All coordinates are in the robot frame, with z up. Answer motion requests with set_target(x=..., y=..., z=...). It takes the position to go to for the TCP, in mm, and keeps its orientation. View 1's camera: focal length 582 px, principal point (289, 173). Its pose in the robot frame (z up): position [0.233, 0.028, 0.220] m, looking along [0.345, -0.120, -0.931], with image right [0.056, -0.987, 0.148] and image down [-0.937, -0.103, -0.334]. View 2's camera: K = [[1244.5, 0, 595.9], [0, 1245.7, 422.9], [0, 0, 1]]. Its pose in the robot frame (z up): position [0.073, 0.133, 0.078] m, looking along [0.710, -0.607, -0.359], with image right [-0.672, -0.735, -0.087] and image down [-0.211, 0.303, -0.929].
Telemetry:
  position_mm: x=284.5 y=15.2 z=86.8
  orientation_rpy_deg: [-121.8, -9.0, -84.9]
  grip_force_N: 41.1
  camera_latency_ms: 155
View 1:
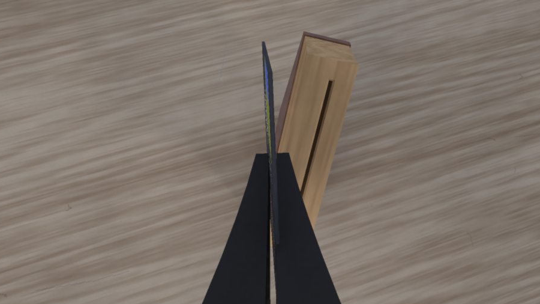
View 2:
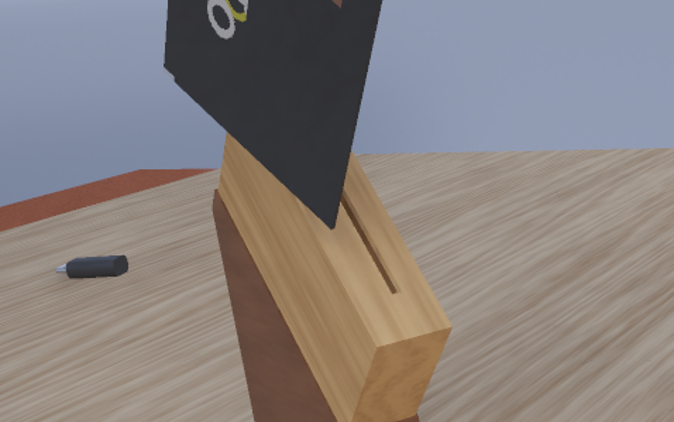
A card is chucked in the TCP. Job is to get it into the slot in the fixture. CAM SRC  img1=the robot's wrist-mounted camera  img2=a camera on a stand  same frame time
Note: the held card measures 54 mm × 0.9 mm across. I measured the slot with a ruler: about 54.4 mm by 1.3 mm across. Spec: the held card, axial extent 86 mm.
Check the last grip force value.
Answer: 41.1 N
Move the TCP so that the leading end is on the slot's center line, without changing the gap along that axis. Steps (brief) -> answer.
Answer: Now at x=284.5 y=15.2 z=86.8
Move by x=-9.2 y=-17.0 z=-6.7
x: 284.5 - 9.2 = 275.3
y: 15.2 - 17.0 = -1.8
z: 86.8 - 6.7 = 80.1
=> set_target(x=275.3, y=-1.8, z=80.1)
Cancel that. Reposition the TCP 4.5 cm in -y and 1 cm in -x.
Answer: set_target(x=274.5, y=-29.8, z=86.8)
